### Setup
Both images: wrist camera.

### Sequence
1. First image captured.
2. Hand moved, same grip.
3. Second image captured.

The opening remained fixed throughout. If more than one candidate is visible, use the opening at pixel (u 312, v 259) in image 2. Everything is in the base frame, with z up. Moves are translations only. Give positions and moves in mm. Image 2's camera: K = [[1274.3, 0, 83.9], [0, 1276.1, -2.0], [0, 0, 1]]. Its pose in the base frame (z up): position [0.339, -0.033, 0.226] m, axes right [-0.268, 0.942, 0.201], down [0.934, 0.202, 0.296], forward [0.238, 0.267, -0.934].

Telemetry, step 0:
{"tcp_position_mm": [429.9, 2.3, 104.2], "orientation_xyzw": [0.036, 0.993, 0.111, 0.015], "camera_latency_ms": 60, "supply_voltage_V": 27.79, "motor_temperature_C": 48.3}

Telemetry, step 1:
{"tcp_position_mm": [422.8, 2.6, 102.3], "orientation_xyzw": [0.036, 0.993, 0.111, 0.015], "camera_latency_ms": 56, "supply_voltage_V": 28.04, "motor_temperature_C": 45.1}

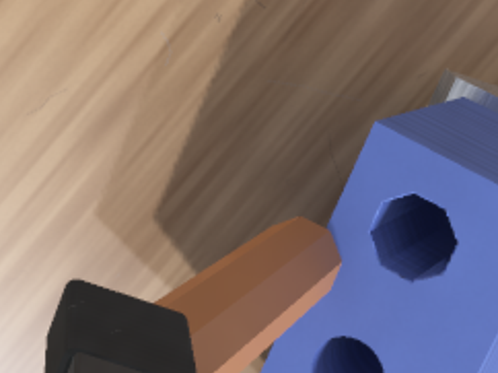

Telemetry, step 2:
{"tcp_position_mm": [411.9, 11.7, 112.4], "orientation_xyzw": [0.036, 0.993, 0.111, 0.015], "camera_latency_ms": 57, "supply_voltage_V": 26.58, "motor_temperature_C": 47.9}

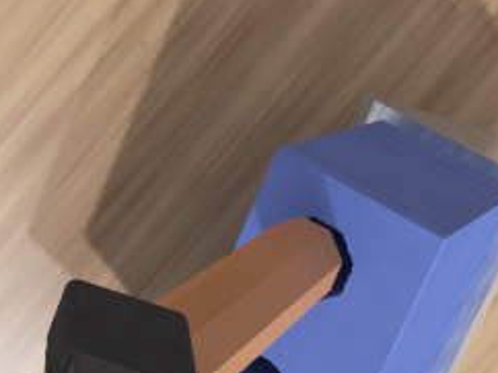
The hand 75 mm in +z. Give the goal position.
[411.9, 11.7, 187.4]
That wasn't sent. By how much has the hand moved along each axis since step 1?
[-10.9, 9.1, 10.1]
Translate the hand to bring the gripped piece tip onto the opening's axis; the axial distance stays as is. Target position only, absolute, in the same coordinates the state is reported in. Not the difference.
[412.0, 12.6, 113.3]
